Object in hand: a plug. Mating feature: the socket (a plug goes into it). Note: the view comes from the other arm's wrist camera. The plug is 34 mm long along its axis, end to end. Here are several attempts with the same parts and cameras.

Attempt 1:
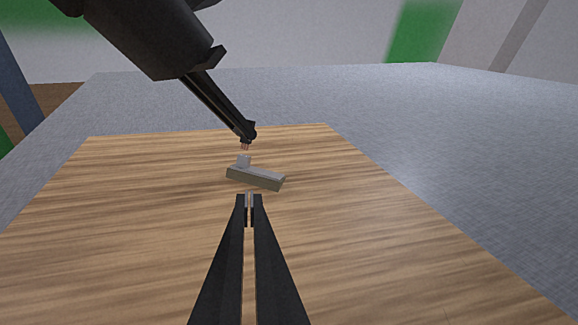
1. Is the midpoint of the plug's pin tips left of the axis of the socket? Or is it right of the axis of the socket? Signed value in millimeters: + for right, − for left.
-1.6
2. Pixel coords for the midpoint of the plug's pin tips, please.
(244, 149)
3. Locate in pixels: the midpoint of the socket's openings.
(244, 155)
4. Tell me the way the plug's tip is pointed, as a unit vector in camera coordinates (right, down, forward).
[-0.20, 0.94, 0.26]
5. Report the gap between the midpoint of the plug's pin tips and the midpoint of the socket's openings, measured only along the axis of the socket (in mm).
7.5 mm

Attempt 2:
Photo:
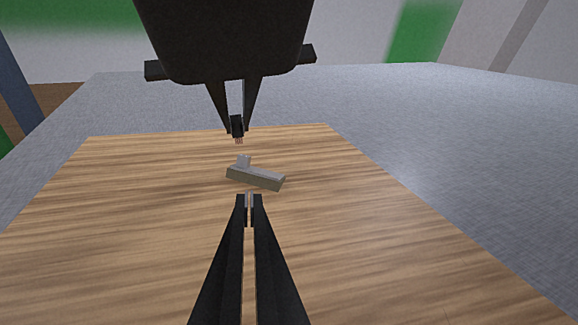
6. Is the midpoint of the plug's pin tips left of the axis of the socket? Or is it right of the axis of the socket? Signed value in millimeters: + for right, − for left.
-8.4
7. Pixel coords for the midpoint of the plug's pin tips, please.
(239, 144)
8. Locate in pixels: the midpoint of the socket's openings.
(244, 155)
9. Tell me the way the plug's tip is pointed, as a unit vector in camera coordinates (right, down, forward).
[0.13, 0.96, 0.24]
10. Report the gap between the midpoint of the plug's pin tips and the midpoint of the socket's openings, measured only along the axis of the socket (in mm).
11.9 mm

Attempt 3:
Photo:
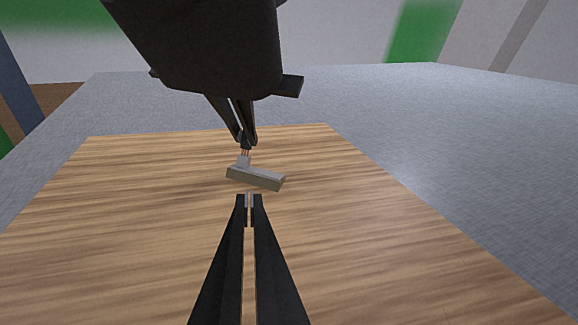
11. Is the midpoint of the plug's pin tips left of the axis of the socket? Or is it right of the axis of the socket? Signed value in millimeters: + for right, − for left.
0.0
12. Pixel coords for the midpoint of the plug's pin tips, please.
(244, 155)
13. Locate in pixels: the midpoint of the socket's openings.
(244, 155)
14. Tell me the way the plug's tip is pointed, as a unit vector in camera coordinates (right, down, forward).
[-0.17, 0.95, 0.25]
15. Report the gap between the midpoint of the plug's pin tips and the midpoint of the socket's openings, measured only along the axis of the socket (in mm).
0.1 mm

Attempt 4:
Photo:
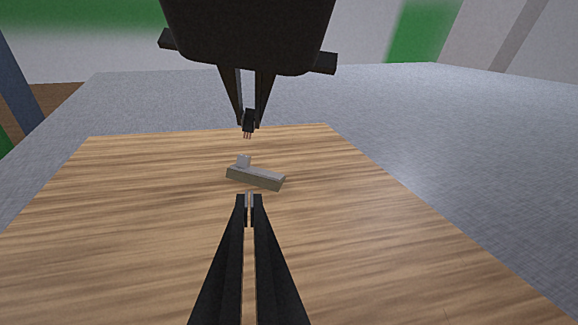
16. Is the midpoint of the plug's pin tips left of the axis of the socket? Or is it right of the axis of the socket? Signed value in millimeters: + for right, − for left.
-0.7
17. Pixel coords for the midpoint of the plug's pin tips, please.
(246, 138)
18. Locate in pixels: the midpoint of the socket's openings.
(244, 155)
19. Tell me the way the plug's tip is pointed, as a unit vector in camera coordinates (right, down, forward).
[-0.17, 0.95, 0.25]
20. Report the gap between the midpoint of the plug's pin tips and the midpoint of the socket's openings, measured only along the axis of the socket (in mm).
20.3 mm

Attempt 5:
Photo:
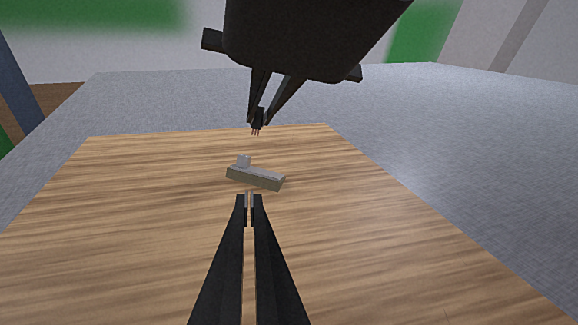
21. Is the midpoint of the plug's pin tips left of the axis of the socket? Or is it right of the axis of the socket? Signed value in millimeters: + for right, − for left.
8.1
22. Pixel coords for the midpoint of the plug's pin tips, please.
(254, 135)
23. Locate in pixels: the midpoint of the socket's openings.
(244, 155)
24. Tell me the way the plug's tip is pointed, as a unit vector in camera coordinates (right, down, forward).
[-0.16, 0.95, 0.25]
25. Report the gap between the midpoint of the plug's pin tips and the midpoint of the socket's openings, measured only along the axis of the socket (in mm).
24.5 mm

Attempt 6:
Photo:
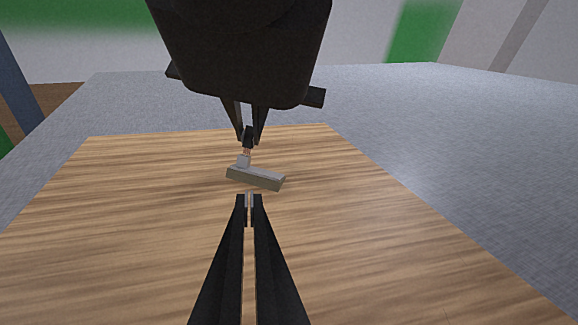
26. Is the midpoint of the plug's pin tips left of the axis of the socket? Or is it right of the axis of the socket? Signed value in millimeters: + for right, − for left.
1.6
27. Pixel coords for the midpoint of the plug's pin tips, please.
(246, 153)
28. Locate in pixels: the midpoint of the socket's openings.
(244, 155)
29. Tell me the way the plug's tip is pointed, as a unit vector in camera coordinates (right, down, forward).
[-0.20, 0.95, 0.26]
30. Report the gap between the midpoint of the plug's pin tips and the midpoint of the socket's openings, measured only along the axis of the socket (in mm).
0.3 mm

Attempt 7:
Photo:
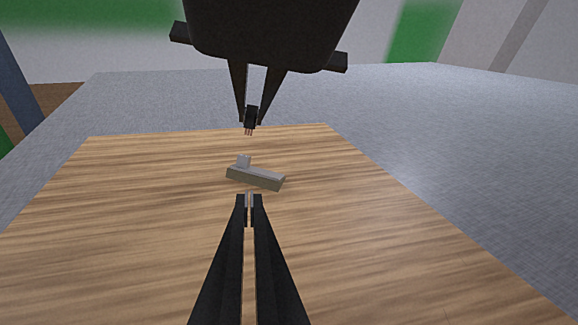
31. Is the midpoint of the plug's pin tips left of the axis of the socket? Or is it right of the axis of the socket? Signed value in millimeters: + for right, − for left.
0.1
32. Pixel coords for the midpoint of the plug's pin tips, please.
(247, 135)
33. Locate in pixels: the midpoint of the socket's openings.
(244, 155)
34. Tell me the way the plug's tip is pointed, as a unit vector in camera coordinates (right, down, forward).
[-0.17, 0.95, 0.25]
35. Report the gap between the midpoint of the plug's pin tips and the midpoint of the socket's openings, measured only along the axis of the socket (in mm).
24.2 mm
